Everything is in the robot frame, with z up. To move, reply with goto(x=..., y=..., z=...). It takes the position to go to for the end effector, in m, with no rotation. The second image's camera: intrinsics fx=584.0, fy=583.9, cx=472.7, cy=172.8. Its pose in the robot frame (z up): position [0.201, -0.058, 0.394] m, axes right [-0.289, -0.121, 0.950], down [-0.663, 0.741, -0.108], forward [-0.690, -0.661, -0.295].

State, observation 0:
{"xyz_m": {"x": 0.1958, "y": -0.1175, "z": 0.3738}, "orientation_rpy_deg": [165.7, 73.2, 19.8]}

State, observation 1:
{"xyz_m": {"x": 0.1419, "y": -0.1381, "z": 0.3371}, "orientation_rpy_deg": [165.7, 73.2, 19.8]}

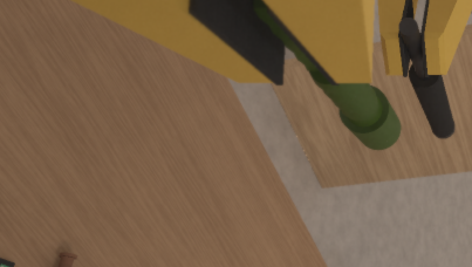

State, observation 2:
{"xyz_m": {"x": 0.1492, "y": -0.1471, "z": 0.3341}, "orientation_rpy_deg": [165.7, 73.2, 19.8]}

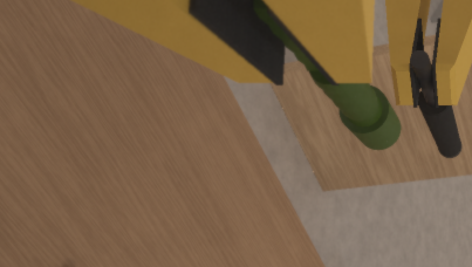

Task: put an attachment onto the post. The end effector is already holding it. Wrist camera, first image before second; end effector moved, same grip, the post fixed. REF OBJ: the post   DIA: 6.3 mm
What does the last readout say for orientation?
[165.7, 73.2, 19.8]
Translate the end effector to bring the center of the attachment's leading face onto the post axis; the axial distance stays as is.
goto(x=0.1591, y=-0.1681, z=0.3472)
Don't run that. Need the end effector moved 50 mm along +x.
goto(x=0.1992, y=-0.1471, z=0.3341)
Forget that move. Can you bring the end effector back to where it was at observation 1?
goto(x=0.1419, y=-0.1381, z=0.3371)
